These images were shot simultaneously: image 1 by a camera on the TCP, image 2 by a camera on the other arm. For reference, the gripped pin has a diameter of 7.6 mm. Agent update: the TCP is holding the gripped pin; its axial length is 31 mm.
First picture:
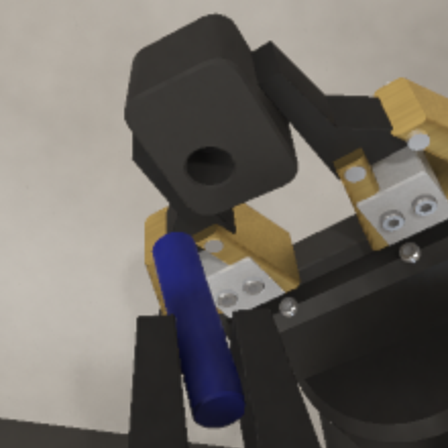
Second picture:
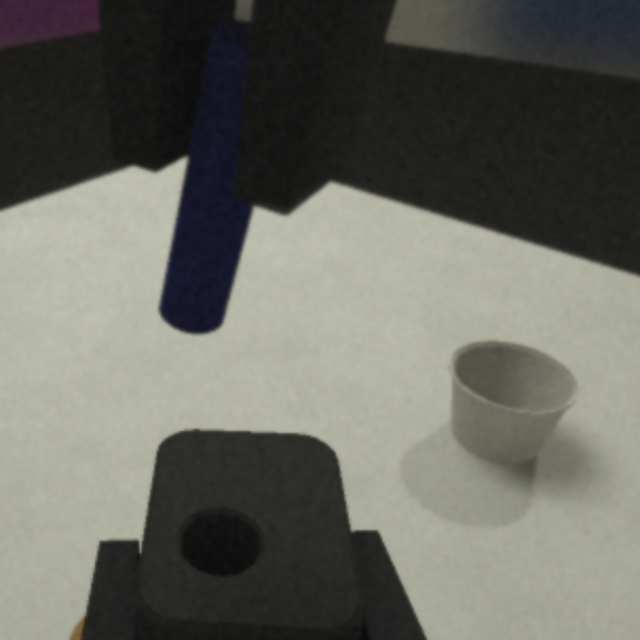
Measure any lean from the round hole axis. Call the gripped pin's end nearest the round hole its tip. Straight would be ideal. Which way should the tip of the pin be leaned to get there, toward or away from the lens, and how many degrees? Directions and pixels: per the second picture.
Toward the lens, 7.1°
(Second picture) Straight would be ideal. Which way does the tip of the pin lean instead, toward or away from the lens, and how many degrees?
Away from the lens, 7.1°
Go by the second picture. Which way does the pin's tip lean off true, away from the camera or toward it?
Away
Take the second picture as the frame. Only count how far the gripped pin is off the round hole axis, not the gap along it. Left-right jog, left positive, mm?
-4 mm
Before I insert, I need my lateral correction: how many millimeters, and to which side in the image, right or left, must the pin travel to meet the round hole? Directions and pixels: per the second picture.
4 mm, right
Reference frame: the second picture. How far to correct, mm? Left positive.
-4 mm
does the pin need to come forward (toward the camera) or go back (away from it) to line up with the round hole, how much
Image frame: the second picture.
forward, 7 mm
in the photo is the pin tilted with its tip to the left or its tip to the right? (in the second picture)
left
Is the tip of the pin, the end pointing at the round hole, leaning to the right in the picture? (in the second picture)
No
